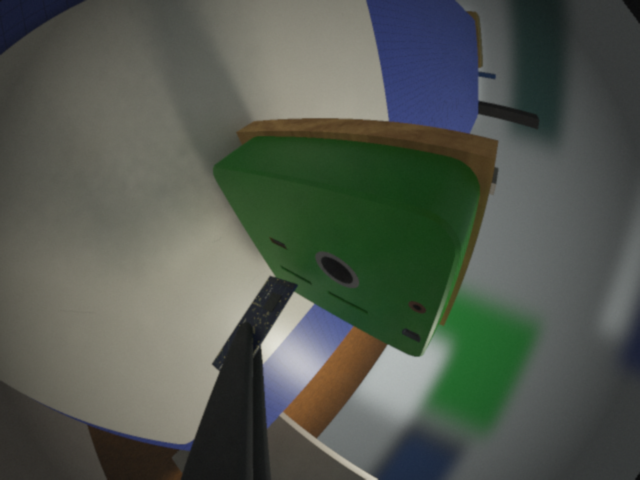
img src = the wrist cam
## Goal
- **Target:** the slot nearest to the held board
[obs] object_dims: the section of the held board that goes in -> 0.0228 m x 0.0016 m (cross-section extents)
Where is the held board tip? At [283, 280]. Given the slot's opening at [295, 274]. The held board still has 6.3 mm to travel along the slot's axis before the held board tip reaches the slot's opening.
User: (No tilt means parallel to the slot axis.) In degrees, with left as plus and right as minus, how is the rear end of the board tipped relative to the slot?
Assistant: -8°
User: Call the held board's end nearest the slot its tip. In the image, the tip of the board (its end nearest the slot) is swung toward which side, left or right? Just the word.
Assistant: left
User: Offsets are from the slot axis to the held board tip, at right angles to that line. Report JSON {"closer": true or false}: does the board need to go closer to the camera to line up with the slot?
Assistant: {"closer": true}
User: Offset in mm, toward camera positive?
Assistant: -3.7 mm
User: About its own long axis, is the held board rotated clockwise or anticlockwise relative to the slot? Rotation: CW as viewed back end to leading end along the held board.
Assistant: anticlockwise
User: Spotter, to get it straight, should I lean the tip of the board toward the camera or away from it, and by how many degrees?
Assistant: Toward the camera, 3°
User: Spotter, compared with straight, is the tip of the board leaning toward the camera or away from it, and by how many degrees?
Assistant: Away from the camera, 3°
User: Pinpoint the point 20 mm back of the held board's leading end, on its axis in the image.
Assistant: [265, 307]
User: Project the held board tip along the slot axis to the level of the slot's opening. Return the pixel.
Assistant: [290, 272]
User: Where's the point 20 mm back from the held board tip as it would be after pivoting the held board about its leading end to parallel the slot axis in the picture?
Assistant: [261, 304]
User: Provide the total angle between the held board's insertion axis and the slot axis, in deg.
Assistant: 9
